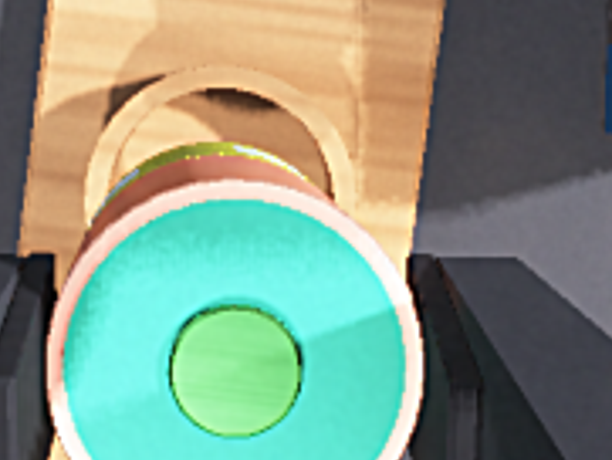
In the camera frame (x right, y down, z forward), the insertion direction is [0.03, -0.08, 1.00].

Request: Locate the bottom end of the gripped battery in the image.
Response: [212, 273]
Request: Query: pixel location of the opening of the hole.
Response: [220, 201]
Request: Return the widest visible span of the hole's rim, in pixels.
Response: 227 px
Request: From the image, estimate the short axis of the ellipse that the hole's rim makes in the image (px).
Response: 225 px
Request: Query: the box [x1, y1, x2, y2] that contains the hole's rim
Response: [106, 87, 334, 314]
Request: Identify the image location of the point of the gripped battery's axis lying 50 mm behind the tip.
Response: [234, 369]
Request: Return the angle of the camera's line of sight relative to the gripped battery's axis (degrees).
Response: 8°
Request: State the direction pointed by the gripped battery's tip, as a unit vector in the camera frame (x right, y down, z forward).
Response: [-0.01, -0.08, 1.00]
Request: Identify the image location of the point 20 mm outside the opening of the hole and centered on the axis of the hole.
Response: [219, 216]
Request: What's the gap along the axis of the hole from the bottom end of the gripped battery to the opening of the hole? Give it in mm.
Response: Hard to tell from nearly end-on: roughly 37 to 59 mm. A side view would help.
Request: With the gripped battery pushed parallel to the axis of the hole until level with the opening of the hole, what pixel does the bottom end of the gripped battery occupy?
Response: [215, 228]
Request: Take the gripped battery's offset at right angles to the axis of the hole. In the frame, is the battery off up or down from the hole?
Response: down
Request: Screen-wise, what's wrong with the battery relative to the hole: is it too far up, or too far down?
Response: It's too far down on the screen.
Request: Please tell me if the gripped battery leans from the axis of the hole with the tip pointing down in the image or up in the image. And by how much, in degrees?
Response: 0°
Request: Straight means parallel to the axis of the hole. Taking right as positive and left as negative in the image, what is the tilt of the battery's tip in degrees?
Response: -2°
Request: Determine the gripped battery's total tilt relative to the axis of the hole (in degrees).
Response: 2°
